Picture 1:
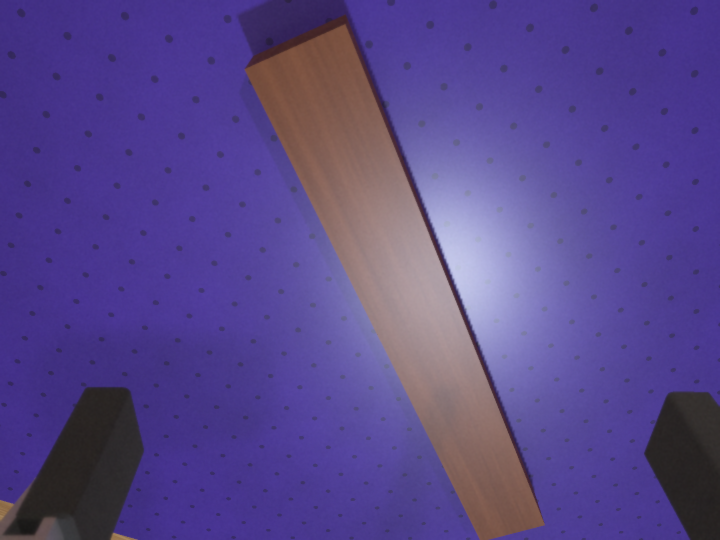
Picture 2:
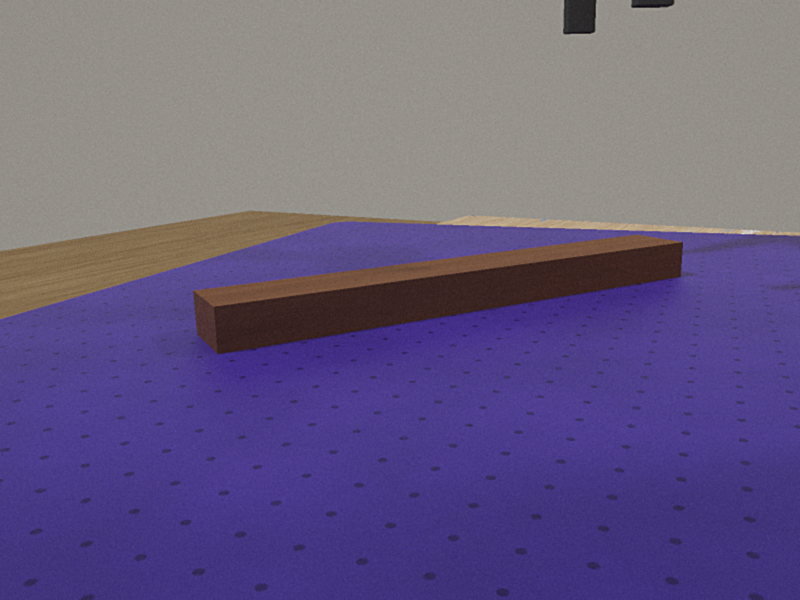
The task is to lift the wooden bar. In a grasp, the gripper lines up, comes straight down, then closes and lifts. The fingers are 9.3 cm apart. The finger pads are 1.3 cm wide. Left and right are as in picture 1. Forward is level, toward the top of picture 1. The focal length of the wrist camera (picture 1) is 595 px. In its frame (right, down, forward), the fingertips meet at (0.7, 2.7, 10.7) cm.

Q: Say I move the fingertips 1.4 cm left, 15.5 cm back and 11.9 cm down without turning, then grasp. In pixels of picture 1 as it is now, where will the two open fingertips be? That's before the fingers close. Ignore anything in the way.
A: (246, 471) and (437, 471)

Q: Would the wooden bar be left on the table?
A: Yes

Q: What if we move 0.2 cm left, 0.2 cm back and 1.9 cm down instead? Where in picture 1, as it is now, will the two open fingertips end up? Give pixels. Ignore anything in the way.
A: (157, 358) and (602, 362)

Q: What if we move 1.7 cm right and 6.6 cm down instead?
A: (272, 242) and (609, 246)
